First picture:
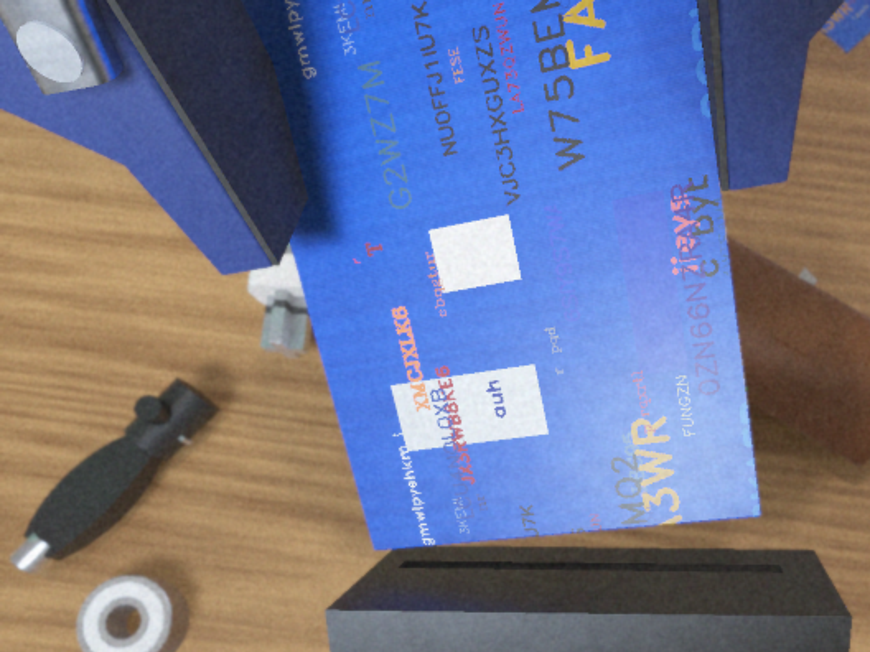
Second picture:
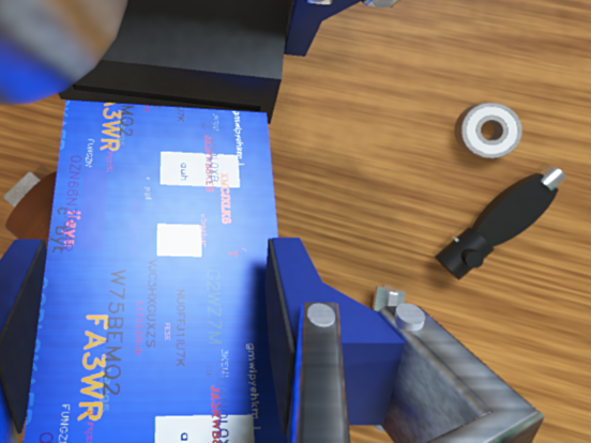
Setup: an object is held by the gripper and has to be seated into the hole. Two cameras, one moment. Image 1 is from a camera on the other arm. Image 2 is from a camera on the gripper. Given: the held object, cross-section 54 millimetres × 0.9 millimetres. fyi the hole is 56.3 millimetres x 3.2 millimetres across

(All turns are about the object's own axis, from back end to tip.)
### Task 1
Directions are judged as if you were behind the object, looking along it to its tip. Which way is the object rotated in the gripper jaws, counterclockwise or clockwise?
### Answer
clockwise

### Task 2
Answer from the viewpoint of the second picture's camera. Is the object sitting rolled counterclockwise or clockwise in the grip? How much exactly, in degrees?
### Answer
9.9° clockwise
